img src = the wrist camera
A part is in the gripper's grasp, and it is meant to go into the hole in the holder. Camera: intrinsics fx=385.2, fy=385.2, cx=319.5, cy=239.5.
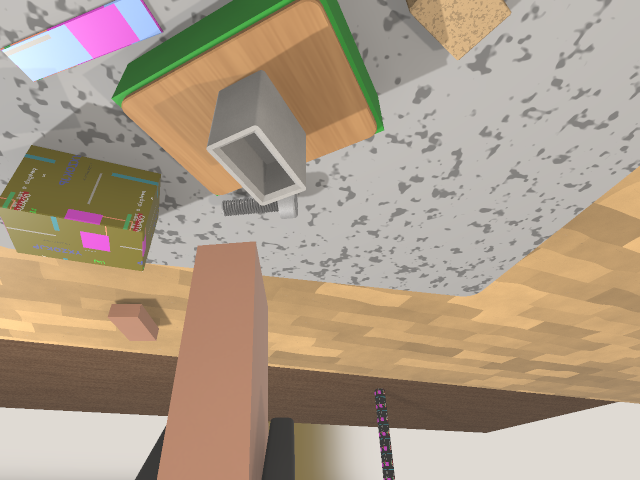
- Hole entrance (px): [259, 170]
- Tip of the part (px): [236, 279]
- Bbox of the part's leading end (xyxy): [197, 240, 268, 310]
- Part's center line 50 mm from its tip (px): [223, 458]
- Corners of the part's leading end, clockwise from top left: [197, 245], [255, 240], [268, 306], [220, 310]
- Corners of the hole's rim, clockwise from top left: [219, 151], [254, 135], [295, 187], [263, 198]
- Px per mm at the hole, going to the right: 2.3
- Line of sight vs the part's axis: 51 degrees
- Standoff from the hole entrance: 63 mm
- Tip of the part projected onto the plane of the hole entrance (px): [252, 142]
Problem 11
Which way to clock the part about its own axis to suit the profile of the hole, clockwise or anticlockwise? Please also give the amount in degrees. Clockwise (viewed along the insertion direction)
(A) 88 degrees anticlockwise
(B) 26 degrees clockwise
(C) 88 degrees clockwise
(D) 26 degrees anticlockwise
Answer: D
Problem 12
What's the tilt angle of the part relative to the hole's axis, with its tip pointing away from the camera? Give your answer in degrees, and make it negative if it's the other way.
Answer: 9
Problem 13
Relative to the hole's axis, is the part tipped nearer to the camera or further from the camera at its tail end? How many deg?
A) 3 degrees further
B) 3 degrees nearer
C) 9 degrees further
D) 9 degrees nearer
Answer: D
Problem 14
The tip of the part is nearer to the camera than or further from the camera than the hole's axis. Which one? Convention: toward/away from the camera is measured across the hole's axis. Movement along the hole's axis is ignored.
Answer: Nearer
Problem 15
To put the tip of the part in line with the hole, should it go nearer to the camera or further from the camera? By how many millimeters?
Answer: Further, 15 mm
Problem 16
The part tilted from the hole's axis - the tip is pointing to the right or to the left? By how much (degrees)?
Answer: Left, 2 degrees
